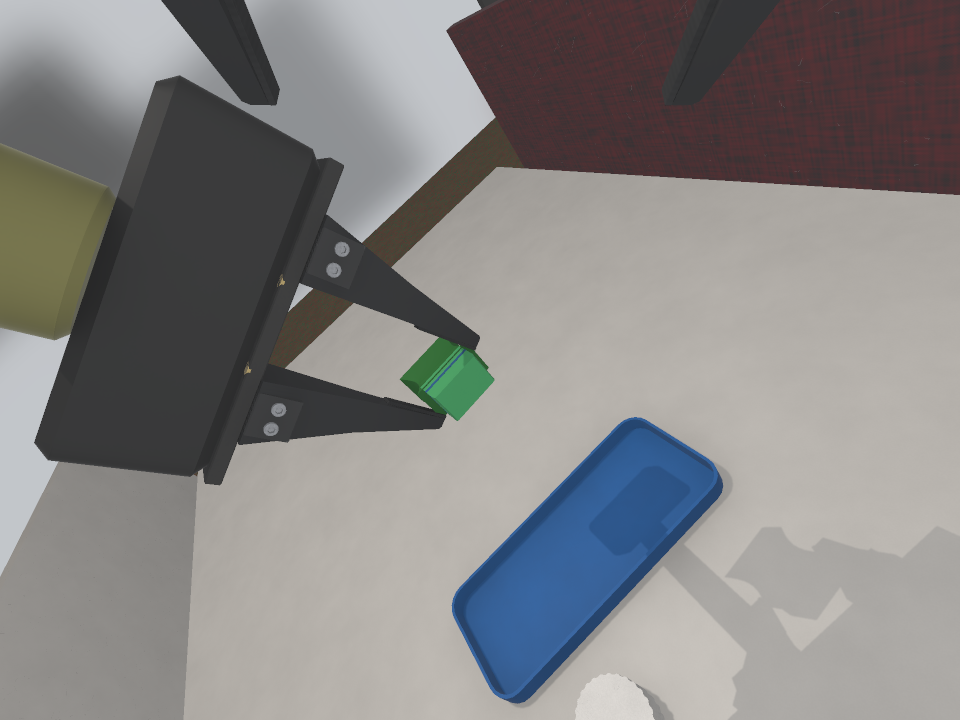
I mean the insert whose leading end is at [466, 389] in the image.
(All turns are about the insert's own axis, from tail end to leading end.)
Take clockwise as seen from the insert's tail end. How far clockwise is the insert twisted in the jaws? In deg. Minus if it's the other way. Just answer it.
-23
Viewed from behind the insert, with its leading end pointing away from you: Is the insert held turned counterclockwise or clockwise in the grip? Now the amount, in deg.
Counterclockwise, 23°
